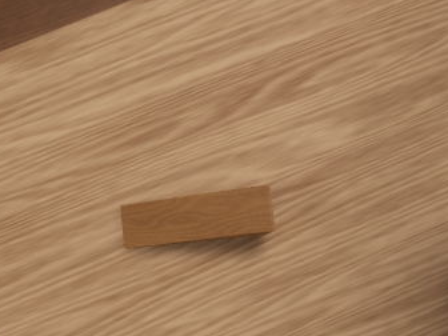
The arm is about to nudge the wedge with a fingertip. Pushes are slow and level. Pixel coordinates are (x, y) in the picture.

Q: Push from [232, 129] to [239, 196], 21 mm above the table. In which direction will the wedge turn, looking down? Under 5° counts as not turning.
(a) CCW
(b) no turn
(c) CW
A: c
